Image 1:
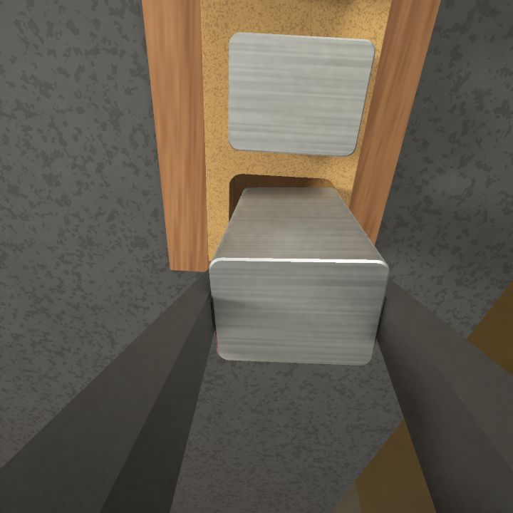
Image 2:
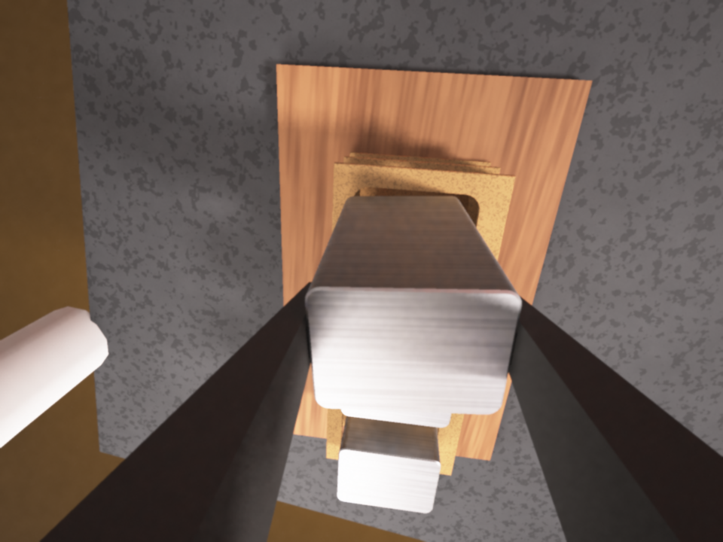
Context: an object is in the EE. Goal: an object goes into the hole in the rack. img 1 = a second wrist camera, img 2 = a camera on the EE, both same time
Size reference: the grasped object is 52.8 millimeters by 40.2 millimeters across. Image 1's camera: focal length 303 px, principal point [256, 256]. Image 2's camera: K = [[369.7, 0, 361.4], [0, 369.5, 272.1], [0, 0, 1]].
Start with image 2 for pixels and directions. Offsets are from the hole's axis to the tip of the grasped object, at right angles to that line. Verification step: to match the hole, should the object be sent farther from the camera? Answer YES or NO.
YES

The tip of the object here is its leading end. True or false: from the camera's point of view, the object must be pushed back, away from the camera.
True

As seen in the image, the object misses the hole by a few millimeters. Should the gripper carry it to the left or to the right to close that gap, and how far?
To the right, 5.1 mm

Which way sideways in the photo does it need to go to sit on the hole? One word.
right

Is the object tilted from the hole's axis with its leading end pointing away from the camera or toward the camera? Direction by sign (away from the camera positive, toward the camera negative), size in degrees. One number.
-3

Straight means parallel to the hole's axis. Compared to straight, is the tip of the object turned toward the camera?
Yes

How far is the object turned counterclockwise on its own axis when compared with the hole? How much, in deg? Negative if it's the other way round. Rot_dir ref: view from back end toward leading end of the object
4

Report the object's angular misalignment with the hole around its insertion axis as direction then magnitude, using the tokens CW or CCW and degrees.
CCW 4

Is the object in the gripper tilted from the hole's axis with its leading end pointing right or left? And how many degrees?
Left, 2 degrees

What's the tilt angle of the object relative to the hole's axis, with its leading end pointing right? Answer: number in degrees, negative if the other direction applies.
-2

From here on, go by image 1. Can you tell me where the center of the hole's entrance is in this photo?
[279, 216]

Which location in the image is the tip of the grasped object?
[288, 221]

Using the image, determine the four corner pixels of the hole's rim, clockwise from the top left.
[229, 173], [337, 179], [323, 254], [228, 248]

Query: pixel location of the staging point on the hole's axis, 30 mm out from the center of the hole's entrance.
[281, 238]

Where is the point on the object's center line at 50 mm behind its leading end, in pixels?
[291, 260]

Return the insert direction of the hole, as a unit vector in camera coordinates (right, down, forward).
[0.03, -0.49, 0.87]

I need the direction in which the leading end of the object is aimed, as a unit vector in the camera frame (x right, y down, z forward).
[0.07, -0.44, 0.90]

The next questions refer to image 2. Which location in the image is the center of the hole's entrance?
[411, 239]

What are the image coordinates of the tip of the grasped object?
[400, 237]

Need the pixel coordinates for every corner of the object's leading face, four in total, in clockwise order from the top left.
[345, 197], [459, 197], [451, 274], [348, 272]

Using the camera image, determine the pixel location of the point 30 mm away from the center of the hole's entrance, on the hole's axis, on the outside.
[412, 260]

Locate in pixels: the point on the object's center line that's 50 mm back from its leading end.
[404, 286]

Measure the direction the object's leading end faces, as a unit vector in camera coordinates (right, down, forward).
[0.07, -0.44, 0.90]

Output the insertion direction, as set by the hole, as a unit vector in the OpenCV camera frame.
[0.11, -0.39, 0.92]

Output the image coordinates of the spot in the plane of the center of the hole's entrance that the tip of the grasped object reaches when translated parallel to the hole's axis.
[400, 234]

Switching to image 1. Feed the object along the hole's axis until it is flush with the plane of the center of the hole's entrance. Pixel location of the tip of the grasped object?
[288, 219]

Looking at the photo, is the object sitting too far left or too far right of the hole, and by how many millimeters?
Too far right, 4.8 mm
